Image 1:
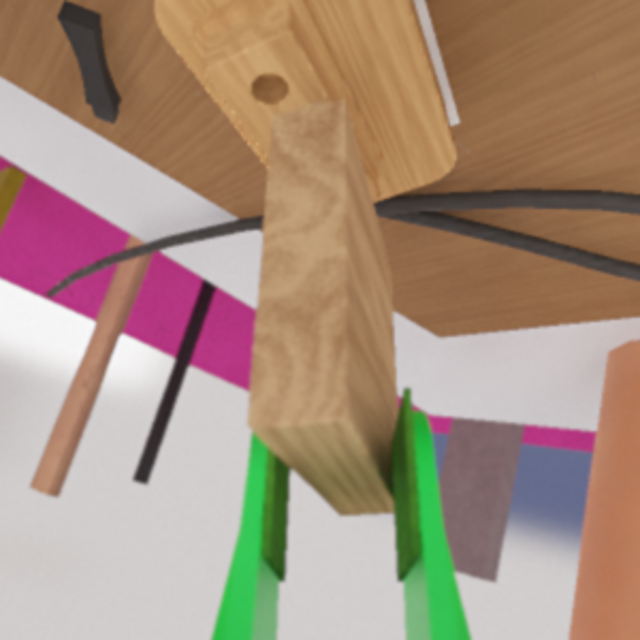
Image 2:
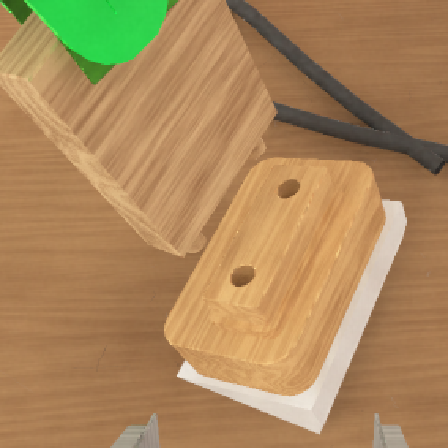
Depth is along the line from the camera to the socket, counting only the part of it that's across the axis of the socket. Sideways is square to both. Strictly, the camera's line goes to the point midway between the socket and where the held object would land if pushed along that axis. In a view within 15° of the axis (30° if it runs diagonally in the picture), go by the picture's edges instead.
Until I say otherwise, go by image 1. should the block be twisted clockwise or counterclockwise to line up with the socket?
counterclockwise
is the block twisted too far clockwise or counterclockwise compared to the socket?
clockwise
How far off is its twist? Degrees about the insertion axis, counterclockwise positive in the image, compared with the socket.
-9.3
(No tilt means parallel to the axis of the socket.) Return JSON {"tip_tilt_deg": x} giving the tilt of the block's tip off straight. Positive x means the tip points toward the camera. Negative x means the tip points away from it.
{"tip_tilt_deg": -4.6}
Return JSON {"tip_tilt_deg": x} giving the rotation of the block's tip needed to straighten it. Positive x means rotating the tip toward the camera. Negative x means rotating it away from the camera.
{"tip_tilt_deg": 4.6}
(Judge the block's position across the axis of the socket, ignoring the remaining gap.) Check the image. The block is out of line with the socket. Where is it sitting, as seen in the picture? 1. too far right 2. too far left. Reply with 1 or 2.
1
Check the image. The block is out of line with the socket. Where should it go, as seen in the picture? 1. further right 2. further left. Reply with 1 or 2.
2
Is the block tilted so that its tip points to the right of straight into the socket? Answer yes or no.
yes
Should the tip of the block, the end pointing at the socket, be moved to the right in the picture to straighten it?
No
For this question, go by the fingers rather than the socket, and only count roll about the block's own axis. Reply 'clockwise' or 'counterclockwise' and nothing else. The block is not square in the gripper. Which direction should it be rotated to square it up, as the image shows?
clockwise
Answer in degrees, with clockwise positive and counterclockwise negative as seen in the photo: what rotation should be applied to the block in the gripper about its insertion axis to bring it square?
+13.4°
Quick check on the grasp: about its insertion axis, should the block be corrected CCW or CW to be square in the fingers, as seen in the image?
CW
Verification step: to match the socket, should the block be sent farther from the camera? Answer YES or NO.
YES
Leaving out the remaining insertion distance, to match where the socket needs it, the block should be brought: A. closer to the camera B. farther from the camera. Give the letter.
B
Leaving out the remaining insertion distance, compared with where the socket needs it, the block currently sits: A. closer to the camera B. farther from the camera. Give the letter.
A
